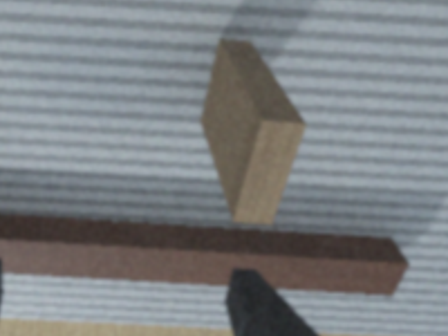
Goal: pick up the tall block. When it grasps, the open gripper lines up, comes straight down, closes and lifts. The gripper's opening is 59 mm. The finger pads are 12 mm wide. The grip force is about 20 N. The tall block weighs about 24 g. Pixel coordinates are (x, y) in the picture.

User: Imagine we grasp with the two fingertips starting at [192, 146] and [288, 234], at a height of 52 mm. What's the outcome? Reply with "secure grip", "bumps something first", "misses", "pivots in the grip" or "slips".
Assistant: slips
